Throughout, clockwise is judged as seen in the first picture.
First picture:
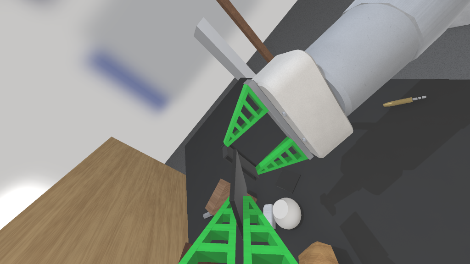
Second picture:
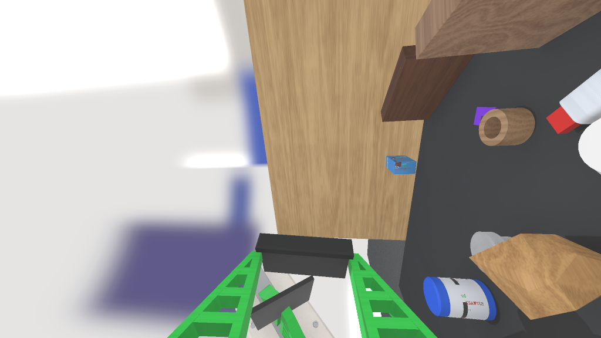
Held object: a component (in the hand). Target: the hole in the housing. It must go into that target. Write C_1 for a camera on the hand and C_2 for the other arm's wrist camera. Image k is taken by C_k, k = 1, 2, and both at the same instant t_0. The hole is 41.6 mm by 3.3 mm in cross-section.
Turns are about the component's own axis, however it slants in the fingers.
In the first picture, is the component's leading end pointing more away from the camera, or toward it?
Away
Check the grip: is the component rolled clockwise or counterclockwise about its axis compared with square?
Counterclockwise
